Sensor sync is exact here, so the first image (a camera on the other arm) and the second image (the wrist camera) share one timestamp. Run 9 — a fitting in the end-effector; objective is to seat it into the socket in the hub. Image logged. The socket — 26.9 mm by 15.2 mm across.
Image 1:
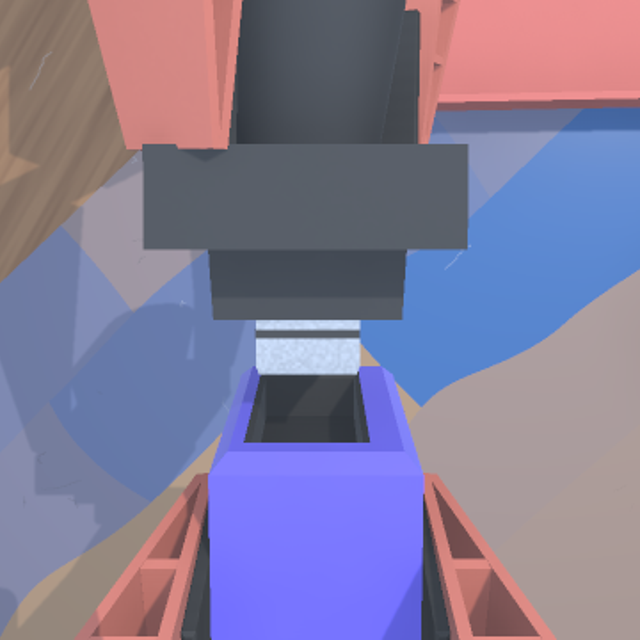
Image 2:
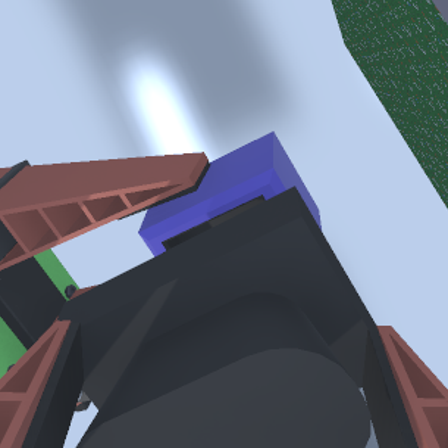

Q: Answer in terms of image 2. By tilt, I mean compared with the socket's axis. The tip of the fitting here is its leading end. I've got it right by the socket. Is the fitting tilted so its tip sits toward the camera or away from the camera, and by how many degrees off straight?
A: Tip away from the camera, 2°
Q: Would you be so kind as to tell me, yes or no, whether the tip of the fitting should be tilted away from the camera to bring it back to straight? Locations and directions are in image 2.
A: No
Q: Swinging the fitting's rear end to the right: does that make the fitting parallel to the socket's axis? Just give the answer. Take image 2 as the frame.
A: No
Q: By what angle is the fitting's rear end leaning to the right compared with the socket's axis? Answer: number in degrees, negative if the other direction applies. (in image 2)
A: 3
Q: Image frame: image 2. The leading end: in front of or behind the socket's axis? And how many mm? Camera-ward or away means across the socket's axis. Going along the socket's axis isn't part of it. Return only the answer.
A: 0.2 mm behind
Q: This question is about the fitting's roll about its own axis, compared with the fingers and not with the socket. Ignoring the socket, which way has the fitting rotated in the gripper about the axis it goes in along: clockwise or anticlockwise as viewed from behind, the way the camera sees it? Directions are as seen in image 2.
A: anticlockwise
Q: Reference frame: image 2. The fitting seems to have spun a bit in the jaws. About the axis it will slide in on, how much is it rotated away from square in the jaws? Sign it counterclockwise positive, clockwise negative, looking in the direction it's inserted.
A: 30°
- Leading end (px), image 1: [309, 352]
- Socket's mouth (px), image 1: [308, 402]
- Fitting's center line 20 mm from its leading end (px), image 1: [309, 220]
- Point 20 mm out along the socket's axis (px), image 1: [308, 273]
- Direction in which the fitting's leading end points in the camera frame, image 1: [0.00, 1.00, 0.04]
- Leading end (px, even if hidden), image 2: [224, 265]
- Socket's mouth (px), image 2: [227, 245]
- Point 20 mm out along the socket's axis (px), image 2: [220, 298]
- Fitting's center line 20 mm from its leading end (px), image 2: [222, 322]
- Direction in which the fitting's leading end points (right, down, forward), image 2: [0.01, -0.29, 0.96]
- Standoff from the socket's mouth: 7.9 mm
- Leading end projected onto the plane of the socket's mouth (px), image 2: [227, 246]
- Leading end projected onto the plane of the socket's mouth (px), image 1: [309, 403]
